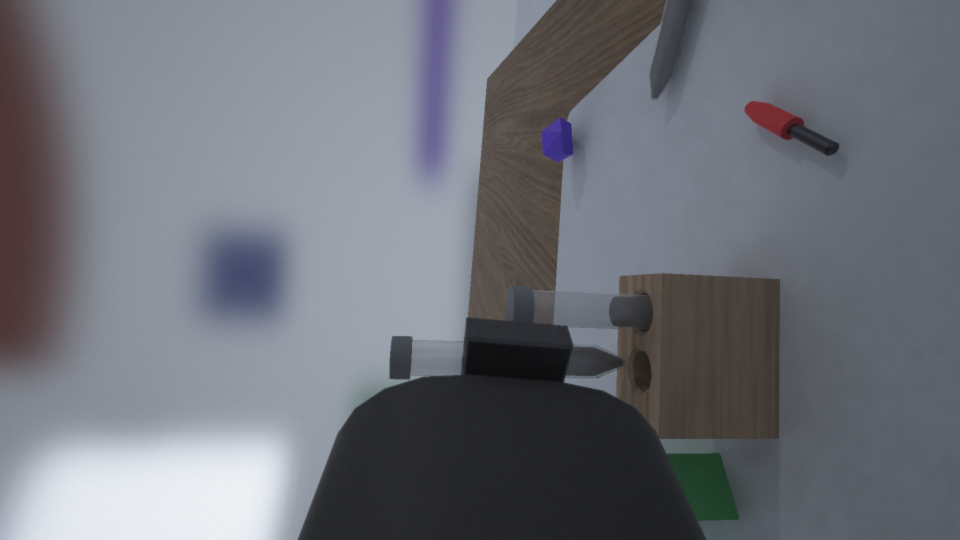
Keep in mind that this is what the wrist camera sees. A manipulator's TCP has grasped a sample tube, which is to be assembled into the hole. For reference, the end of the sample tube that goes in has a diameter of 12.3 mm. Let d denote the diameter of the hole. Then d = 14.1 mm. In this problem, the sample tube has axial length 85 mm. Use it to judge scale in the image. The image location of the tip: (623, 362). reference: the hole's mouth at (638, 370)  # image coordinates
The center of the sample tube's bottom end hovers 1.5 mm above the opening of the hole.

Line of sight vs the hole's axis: 62.0°
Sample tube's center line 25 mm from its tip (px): (558, 360)
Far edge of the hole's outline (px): (629, 370)
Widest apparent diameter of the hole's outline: 41 px
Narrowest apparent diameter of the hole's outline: 20 px
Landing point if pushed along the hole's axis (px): (627, 362)
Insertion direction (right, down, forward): [0.99, 0.05, 0.13]
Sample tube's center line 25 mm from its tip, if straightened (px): (558, 360)

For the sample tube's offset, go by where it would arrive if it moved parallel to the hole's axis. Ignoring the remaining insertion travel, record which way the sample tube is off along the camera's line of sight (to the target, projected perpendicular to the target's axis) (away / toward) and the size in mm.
Away, 8 mm

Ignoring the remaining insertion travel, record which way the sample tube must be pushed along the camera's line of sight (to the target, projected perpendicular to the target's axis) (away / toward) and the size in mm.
Toward, 8 mm
